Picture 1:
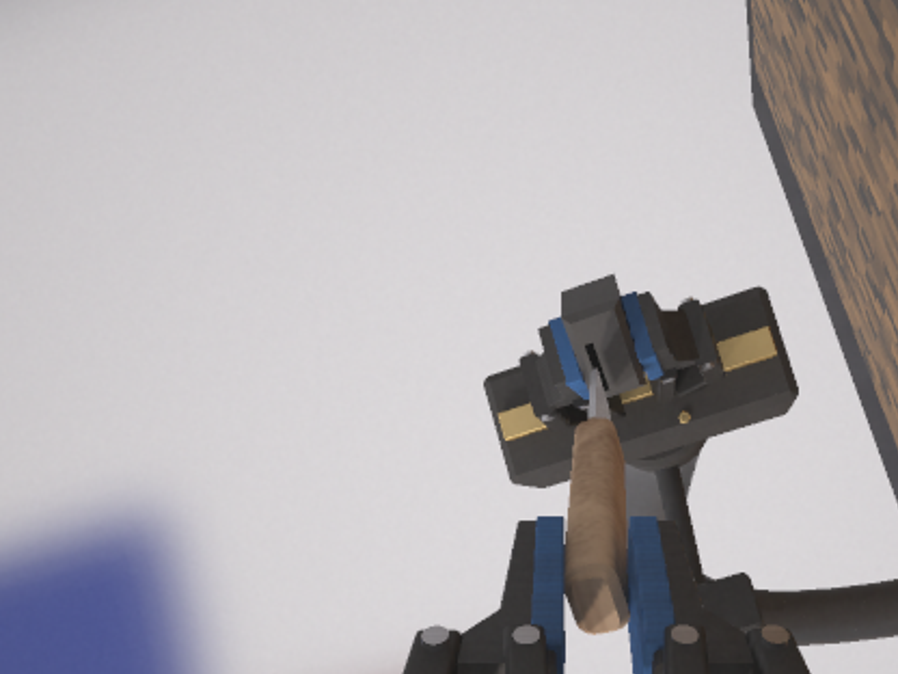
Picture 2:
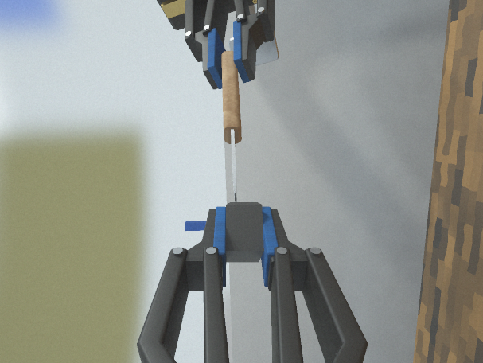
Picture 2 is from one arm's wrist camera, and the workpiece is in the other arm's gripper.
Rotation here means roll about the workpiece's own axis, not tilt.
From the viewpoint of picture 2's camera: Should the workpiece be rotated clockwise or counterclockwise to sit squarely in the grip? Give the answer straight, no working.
Counterclockwise
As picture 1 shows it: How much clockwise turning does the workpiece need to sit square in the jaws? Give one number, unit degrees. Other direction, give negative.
17.0
